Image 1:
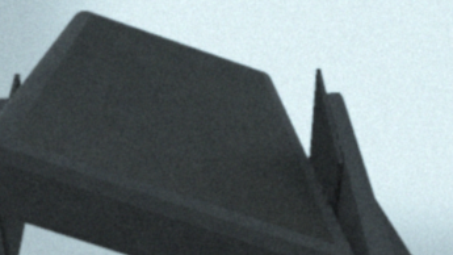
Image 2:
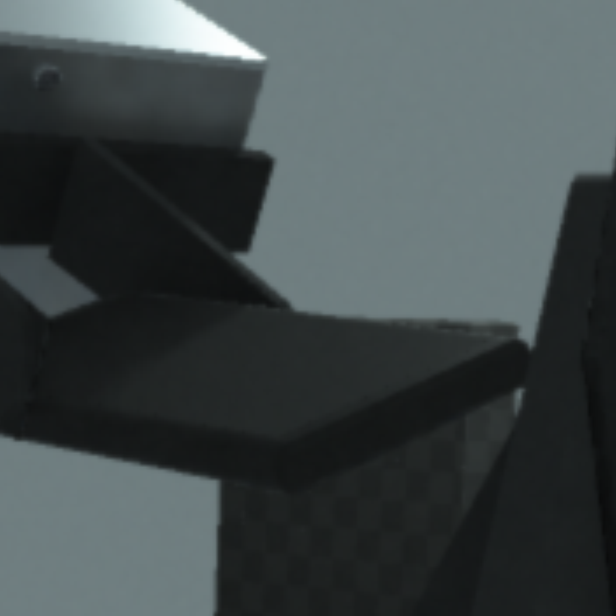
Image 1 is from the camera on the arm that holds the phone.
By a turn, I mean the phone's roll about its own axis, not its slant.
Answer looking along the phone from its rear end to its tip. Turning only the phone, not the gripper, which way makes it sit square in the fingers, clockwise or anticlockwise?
Anticlockwise
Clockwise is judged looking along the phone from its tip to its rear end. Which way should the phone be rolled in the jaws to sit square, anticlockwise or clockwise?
Clockwise
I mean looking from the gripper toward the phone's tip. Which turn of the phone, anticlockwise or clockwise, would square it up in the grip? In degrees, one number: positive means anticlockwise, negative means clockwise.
+20
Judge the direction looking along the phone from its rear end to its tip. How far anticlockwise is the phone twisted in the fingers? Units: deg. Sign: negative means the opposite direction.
-20
